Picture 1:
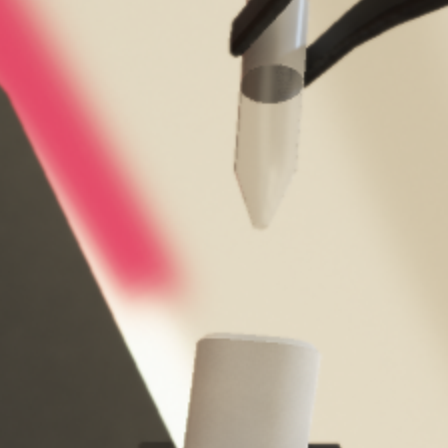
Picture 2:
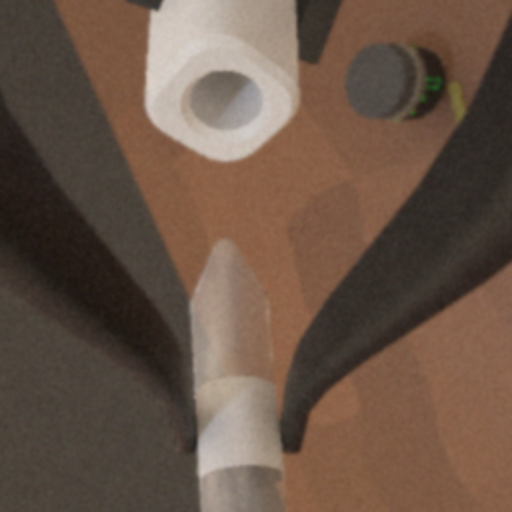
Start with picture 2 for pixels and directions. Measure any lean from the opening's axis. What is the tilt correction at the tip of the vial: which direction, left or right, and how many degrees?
Right, 4°
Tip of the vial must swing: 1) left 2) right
2
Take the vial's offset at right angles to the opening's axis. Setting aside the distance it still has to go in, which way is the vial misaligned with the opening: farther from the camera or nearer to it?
Farther
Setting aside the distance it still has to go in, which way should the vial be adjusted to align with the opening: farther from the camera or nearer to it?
Nearer
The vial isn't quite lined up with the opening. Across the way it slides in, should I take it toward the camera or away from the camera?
toward
